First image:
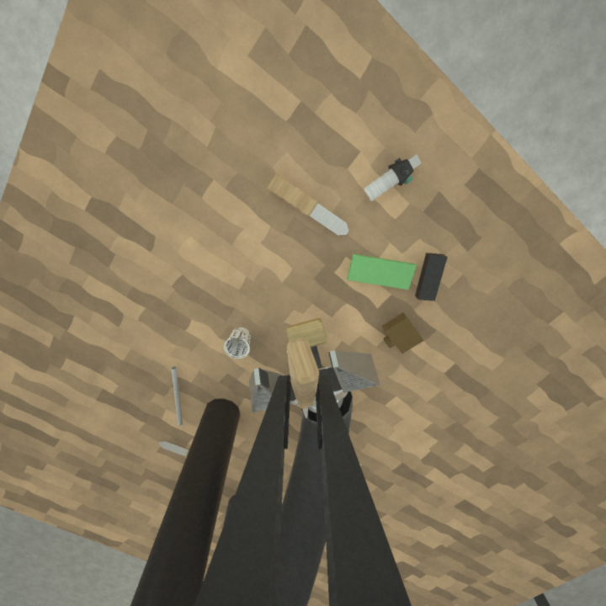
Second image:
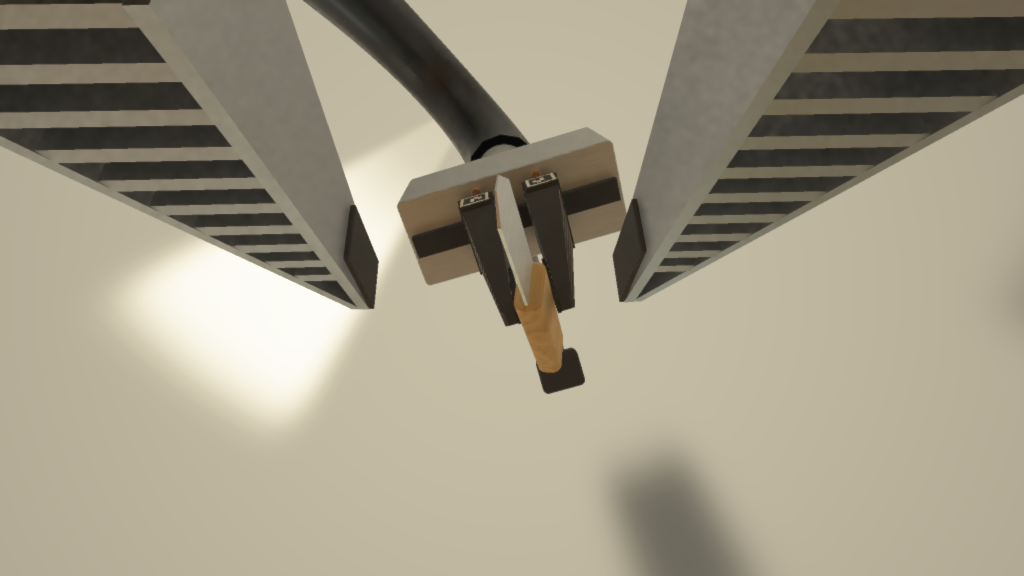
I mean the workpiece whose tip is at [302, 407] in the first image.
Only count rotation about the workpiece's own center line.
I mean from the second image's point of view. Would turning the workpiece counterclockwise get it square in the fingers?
yes
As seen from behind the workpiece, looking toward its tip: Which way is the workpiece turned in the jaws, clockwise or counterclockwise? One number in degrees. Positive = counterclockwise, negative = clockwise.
18
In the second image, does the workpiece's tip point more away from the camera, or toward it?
toward
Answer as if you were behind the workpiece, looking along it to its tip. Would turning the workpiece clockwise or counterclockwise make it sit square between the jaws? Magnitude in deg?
clockwise, 18°
